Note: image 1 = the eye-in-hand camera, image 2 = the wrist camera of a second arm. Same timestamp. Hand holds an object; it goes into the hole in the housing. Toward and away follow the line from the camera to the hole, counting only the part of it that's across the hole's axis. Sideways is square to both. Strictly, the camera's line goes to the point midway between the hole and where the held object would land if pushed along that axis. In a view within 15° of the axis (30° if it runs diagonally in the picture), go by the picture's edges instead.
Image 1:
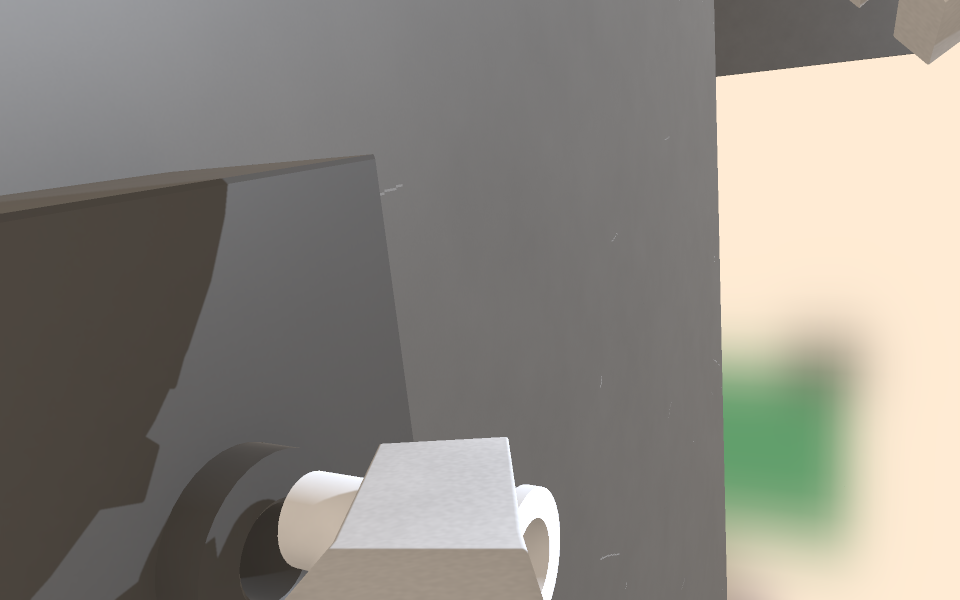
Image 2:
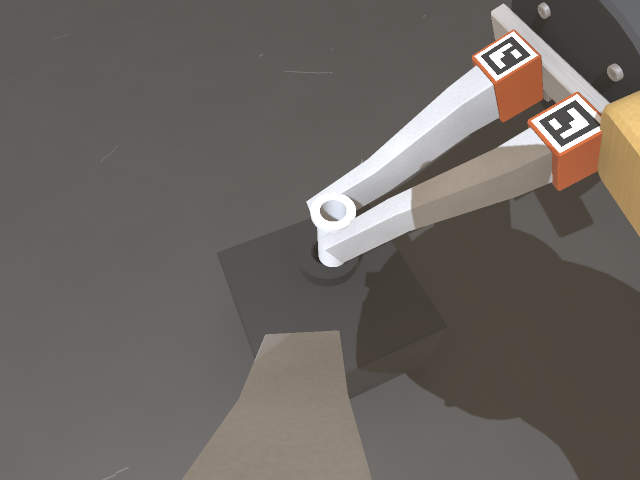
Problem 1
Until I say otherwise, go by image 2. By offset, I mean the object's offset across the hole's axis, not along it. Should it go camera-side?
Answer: No.

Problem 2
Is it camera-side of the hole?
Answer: Yes.

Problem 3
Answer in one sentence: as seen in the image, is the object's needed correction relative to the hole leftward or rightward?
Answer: Its needed correction is leftward.

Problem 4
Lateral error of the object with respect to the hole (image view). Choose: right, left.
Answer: Right
